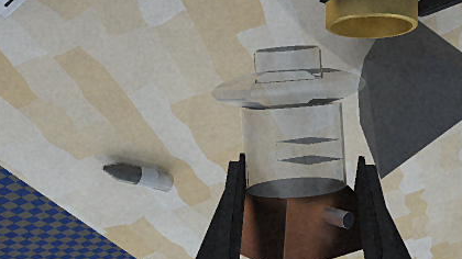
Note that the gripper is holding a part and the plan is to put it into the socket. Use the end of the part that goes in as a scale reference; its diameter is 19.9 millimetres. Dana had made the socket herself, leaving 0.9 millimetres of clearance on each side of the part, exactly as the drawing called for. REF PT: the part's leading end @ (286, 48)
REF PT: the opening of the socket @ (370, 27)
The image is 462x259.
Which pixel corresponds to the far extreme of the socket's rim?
(367, 37)
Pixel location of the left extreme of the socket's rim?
(330, 28)
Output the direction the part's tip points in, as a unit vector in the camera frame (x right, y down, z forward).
[-0.07, -1.00, -0.07]
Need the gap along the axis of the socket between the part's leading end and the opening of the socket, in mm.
3.5
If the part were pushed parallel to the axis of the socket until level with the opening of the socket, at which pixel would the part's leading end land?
(286, 37)
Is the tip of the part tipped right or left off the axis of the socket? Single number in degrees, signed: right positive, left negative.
-5
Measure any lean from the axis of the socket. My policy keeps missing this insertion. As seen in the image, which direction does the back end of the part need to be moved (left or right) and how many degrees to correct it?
Left, 5 degrees
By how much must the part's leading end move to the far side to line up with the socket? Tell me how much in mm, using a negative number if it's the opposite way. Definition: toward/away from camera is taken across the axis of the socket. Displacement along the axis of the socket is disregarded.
-9.5
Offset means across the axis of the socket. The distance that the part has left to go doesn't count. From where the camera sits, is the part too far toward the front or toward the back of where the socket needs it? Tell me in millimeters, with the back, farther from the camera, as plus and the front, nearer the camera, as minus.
+9.5 mm
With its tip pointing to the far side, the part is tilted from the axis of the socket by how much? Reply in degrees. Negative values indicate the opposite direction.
-9
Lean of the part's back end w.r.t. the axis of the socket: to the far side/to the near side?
Far side
